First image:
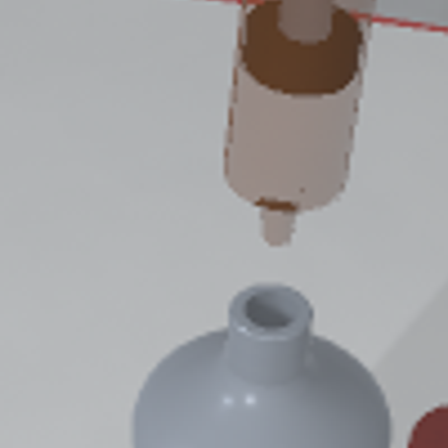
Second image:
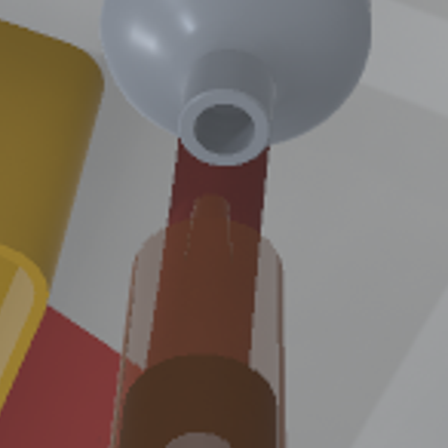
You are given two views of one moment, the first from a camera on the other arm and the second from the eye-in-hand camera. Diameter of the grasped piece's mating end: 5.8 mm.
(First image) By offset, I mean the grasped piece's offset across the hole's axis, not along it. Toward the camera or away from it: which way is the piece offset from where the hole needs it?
Toward

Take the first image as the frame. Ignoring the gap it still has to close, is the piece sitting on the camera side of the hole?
Yes

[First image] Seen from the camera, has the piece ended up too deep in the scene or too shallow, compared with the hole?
Too shallow

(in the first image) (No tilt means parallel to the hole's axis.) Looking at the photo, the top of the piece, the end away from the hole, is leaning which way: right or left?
right

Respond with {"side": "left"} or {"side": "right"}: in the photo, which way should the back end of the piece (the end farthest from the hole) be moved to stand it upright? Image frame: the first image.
{"side": "left"}
